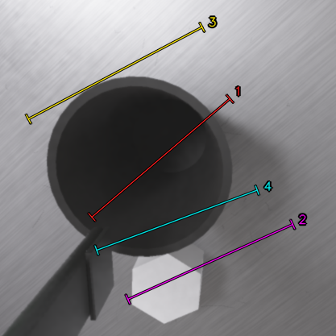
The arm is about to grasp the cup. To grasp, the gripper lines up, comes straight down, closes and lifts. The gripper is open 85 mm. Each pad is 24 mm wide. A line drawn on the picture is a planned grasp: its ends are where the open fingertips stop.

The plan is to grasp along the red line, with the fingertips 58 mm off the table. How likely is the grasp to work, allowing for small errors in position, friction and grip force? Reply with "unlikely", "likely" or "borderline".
likely
